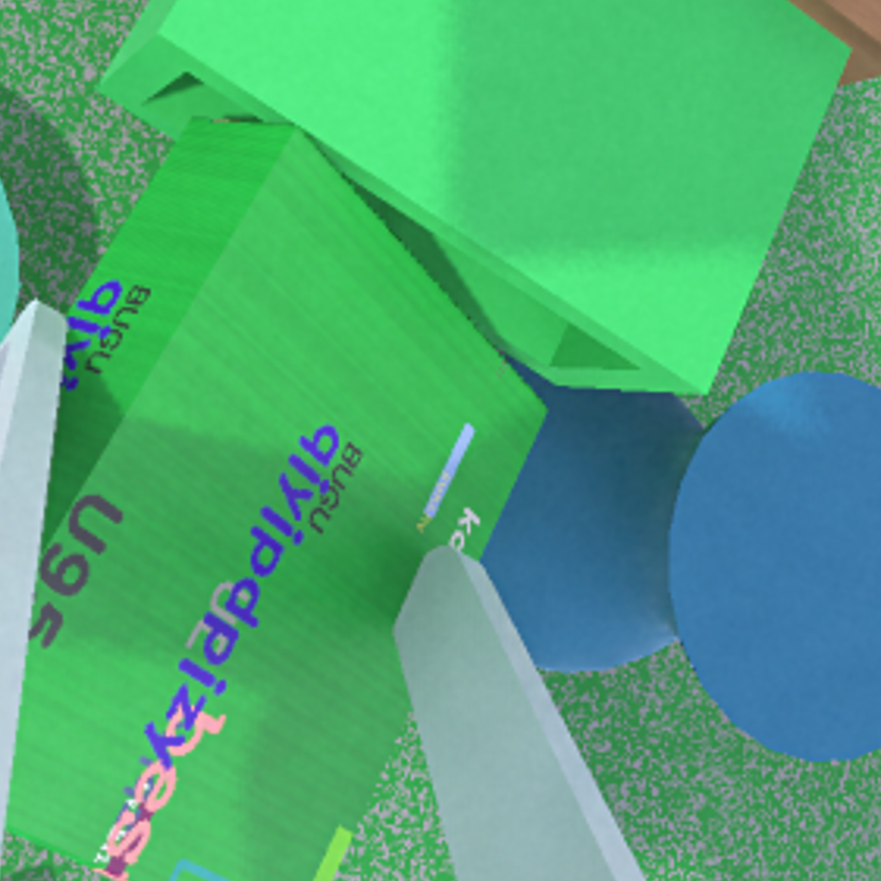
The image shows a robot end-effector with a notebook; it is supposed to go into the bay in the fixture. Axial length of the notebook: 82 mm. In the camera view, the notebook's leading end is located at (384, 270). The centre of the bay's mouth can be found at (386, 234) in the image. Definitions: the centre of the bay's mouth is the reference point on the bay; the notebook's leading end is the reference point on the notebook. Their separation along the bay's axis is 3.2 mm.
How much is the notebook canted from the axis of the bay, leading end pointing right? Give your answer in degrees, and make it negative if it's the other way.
1
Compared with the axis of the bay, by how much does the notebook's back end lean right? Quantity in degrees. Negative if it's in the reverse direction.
-1
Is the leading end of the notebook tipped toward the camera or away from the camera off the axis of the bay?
Away
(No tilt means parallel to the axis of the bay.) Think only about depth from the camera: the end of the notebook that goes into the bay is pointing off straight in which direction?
Away from the camera
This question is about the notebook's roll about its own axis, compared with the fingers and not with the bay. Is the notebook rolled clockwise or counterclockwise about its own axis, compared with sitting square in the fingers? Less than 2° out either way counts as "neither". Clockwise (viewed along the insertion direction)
Clockwise
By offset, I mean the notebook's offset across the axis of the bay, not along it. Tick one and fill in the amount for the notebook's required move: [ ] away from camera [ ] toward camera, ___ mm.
Toward camera, 5.6 mm
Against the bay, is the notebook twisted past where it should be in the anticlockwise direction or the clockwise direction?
clockwise
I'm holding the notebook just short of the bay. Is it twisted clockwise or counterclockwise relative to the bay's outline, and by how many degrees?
Clockwise, 26 degrees.
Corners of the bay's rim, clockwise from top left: (140, 104), (186, 71), (644, 370), (548, 367)
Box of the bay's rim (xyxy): [140, 71, 644, 370]
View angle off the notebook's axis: 70°
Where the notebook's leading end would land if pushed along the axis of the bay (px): (394, 250)
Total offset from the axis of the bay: 5.9 mm
